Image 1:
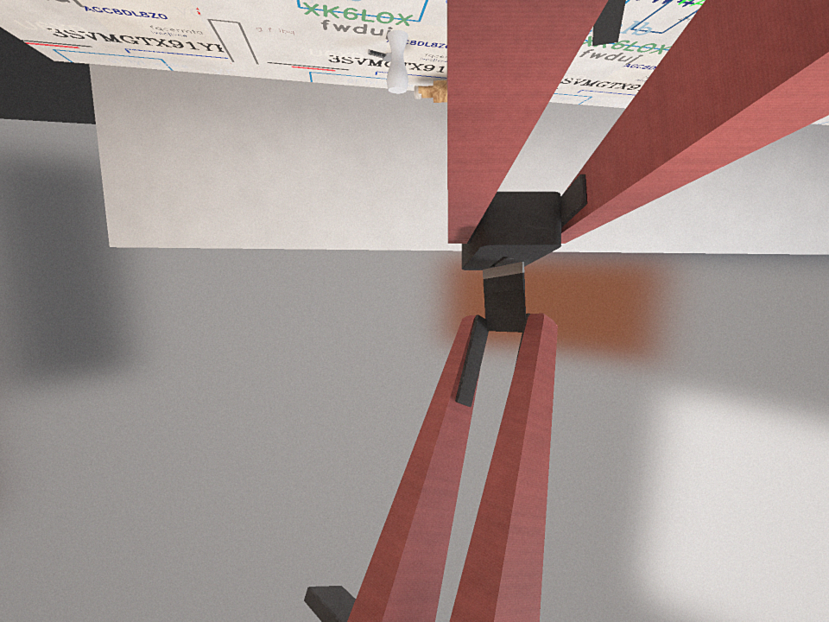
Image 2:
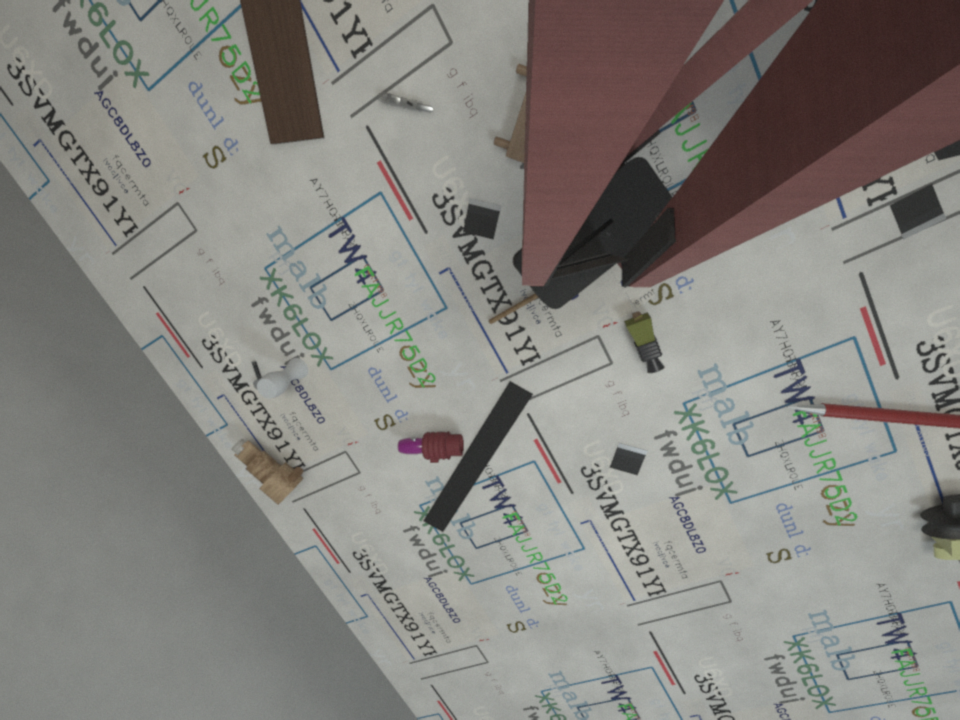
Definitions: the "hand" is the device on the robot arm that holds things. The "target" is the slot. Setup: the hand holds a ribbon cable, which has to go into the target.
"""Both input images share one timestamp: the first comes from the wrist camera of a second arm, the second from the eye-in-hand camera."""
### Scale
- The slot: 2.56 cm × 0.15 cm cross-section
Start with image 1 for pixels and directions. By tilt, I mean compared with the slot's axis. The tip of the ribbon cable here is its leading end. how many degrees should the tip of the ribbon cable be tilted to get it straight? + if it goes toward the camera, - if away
-2°
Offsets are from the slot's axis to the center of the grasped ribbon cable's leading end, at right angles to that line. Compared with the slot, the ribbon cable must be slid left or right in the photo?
Left
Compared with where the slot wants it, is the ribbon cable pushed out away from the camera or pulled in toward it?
Pushed out
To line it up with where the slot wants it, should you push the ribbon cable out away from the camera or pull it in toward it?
Pull in
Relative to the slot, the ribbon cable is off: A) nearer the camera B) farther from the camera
B
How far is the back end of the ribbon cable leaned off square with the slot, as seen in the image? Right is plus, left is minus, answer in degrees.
2°
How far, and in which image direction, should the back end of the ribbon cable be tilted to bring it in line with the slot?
2° to the left
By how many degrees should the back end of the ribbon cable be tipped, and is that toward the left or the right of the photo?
2°, toward the left.
